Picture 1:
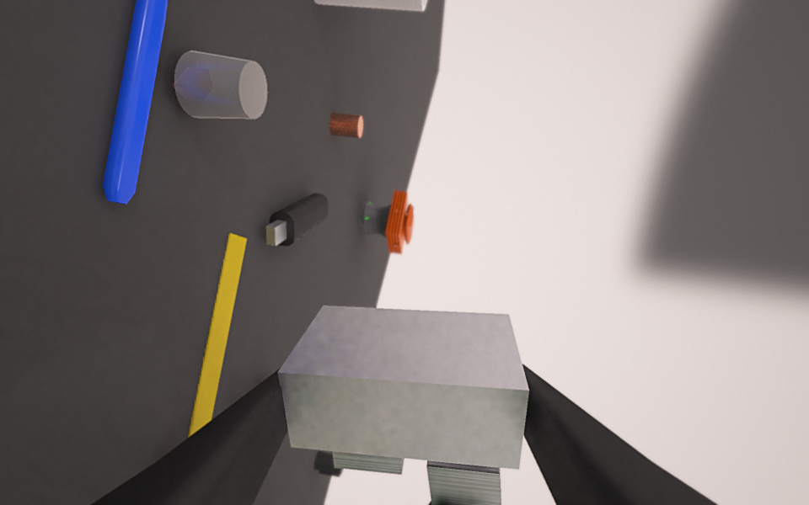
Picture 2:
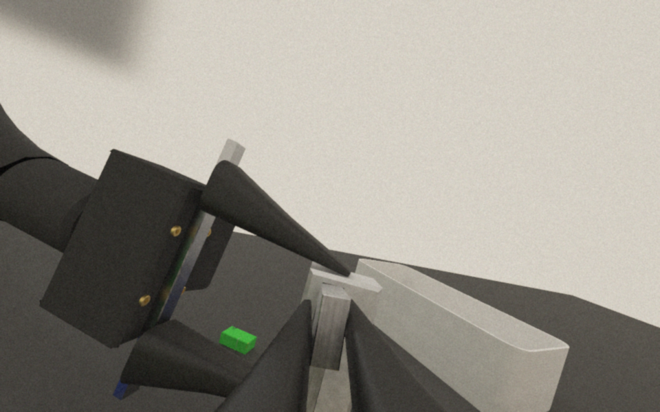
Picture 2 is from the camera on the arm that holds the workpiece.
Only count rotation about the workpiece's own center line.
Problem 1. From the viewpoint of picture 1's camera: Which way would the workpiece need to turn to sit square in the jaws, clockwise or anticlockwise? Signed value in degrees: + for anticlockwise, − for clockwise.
-11.2

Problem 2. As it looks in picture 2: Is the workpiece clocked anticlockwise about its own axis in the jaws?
No
